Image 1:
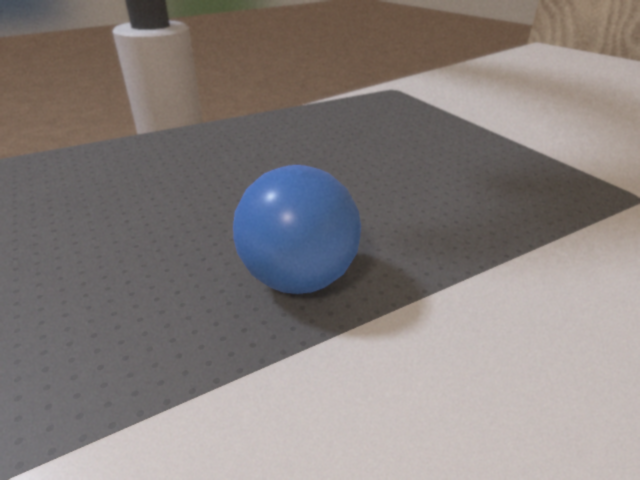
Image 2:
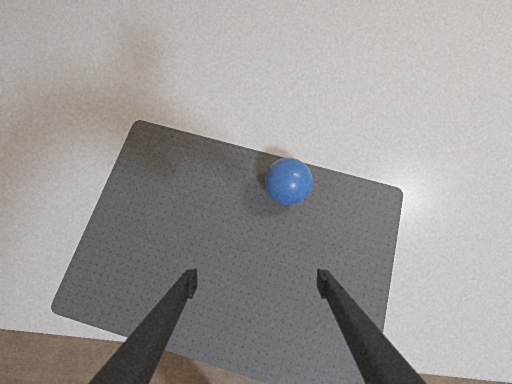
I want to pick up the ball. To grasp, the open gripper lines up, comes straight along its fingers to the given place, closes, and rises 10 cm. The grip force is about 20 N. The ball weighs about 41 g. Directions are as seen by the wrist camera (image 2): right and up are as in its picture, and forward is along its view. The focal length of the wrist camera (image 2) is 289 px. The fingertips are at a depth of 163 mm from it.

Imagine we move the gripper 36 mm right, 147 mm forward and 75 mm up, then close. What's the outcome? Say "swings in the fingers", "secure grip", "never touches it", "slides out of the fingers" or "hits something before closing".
secure grip

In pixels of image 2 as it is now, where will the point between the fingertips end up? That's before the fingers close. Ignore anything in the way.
(290, 167)

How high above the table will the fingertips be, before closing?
31 mm

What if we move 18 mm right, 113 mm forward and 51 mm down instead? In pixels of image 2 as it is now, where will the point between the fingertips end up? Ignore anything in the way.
(275, 295)

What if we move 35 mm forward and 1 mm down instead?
(256, 263)
